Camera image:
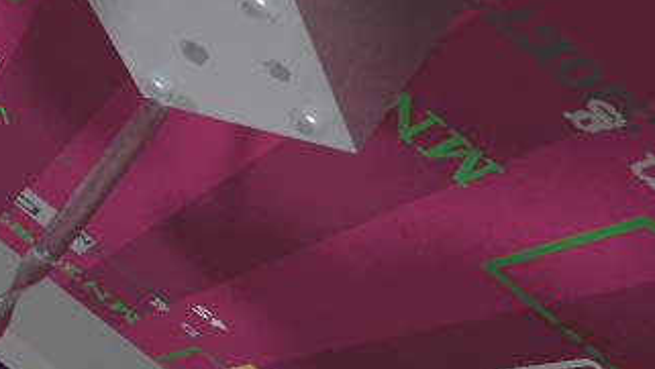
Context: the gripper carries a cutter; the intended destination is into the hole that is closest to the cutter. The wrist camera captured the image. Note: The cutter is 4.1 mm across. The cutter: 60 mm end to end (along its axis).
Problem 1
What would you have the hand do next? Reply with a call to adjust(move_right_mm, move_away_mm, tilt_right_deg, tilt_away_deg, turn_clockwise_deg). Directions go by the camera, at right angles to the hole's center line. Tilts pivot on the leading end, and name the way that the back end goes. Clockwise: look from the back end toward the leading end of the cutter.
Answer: adjust(-0.2, -0.1, 0, 0, 0)
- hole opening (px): (195, 53)
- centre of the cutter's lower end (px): (157, 105)
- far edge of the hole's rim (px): (190, 60)
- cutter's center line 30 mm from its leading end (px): (28, 275)
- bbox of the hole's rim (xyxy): [180, 40, 210, 66]
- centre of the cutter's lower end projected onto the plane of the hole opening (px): (196, 54)
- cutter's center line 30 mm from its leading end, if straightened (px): (28, 275)
